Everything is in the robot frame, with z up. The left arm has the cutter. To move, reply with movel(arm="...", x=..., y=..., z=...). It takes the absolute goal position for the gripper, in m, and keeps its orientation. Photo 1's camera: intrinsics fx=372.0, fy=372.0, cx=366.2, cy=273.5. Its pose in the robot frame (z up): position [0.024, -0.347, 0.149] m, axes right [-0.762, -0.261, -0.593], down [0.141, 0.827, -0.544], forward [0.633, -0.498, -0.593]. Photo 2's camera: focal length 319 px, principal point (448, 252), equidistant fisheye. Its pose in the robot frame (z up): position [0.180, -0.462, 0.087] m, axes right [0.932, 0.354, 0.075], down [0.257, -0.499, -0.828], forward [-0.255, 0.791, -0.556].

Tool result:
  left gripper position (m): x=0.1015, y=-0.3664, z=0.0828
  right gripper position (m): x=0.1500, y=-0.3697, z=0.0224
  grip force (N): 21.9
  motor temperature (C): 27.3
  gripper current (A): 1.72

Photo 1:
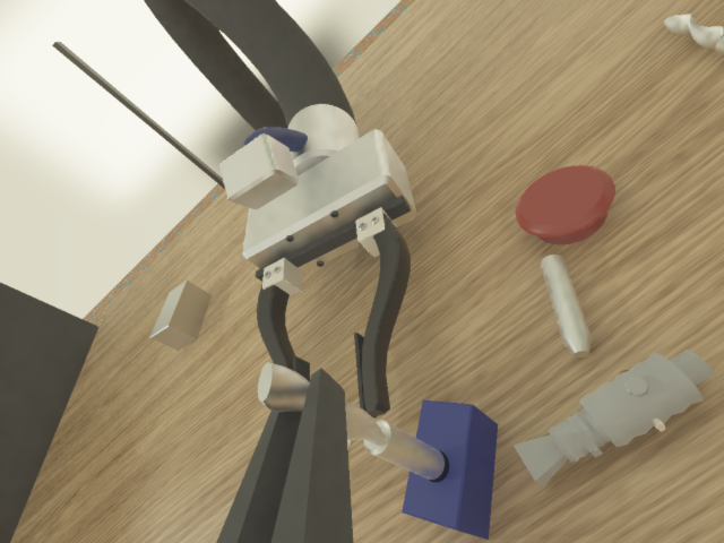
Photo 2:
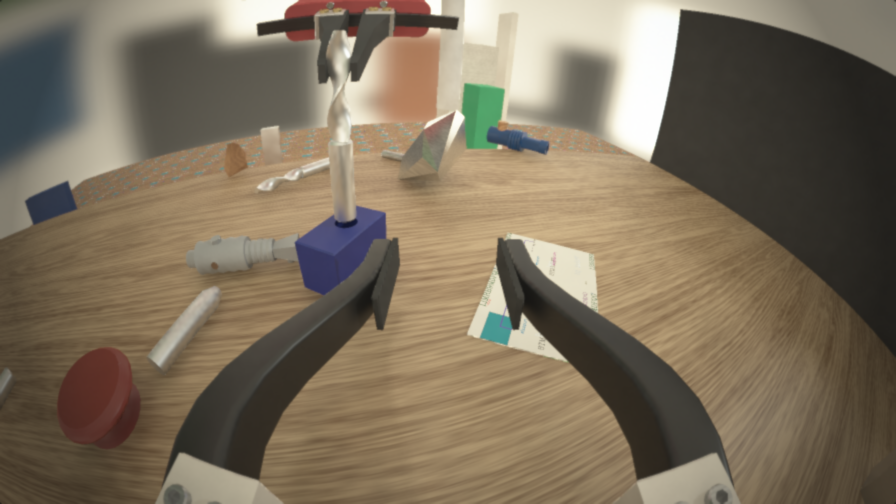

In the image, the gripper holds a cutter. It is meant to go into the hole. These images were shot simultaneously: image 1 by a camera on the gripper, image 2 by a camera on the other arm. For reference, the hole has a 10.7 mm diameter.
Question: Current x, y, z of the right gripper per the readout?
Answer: x=0.1500, y=-0.3697, z=0.0224

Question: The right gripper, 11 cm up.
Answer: movel(arm="right", x=0.1500, y=-0.3697, z=0.1324)

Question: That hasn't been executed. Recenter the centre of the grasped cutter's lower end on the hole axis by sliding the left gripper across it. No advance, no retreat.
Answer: movel(arm="left", x=0.1015, y=-0.3664, z=0.0828)
